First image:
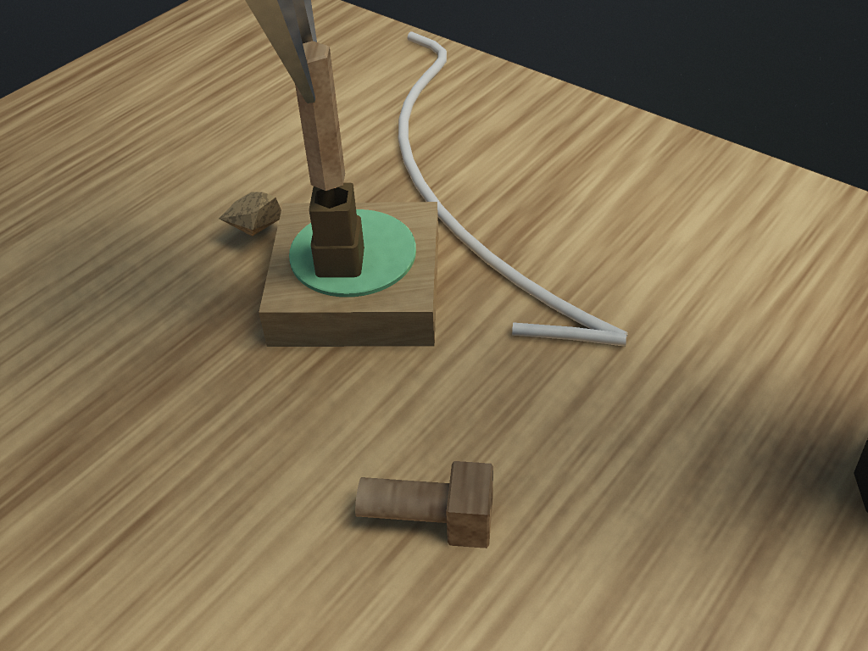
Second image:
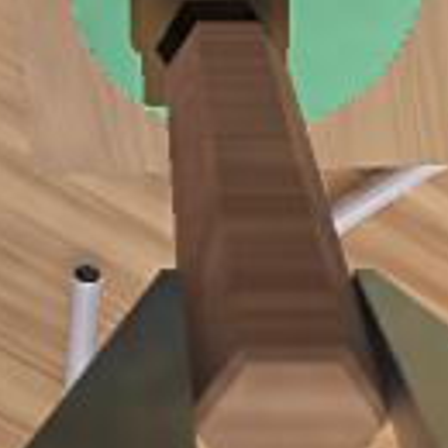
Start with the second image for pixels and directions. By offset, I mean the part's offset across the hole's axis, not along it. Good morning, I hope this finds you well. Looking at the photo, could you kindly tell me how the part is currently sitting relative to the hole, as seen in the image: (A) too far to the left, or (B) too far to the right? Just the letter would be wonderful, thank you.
B
